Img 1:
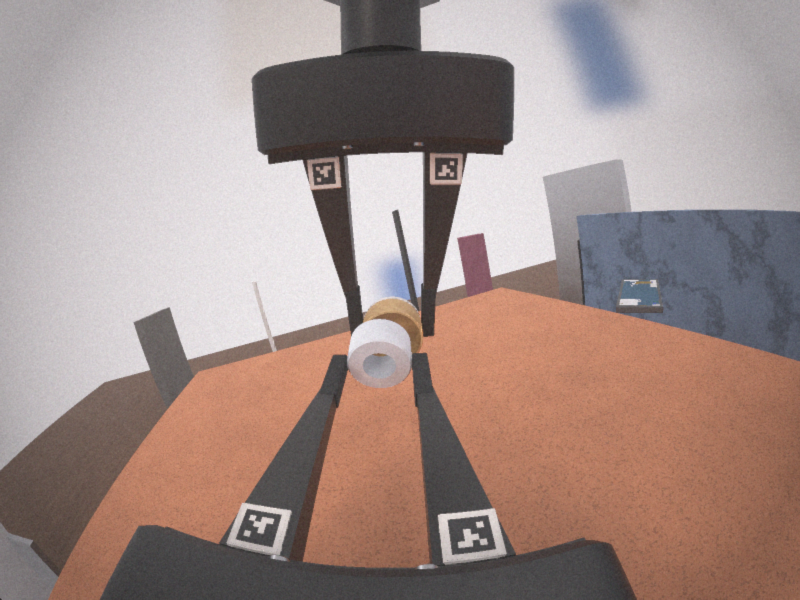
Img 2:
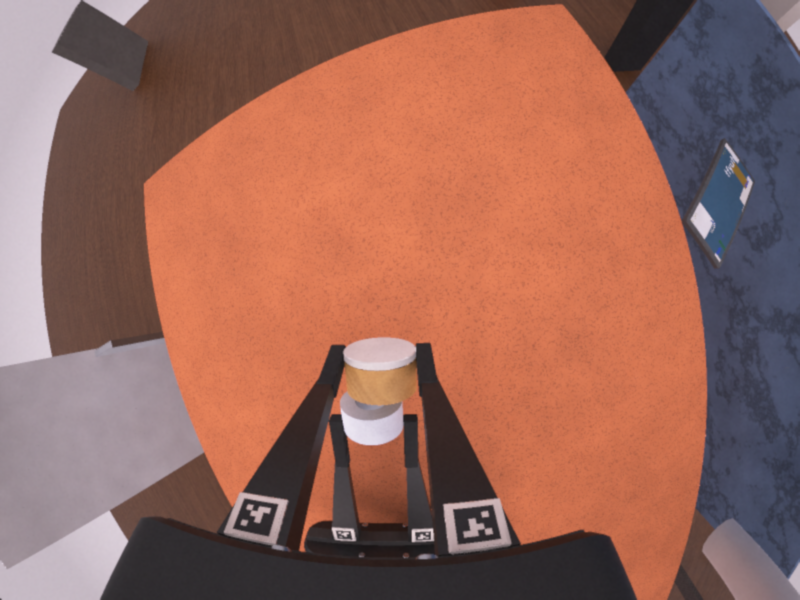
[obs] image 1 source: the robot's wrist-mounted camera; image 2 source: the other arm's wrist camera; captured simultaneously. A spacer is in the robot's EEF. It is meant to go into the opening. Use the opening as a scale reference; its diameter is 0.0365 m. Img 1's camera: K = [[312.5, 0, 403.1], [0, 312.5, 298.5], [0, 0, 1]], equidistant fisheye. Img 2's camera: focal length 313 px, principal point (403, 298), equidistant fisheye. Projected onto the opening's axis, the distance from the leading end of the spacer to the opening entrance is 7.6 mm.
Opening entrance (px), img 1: (391, 339)
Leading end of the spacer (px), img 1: (380, 344)
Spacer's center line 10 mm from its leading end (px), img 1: (379, 355)
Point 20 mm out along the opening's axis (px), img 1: (391, 356)
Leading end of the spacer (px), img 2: (370, 400)
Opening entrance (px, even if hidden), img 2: (381, 388)
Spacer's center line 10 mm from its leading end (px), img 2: (372, 413)
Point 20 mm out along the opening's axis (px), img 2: (383, 417)
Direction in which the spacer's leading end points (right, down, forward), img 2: [-0.03, -0.95, -0.32]
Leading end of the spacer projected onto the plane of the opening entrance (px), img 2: (370, 388)
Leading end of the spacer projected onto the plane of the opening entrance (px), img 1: (381, 338)

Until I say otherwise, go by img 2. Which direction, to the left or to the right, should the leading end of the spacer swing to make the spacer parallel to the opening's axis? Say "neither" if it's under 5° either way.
neither

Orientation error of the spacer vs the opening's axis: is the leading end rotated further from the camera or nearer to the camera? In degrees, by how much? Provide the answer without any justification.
Nearer, 7°

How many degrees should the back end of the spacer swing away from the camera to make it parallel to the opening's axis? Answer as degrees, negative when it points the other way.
-7

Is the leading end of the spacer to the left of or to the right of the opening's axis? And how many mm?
Left, 6.7 mm

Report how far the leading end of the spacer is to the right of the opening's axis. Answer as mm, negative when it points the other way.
-6.7
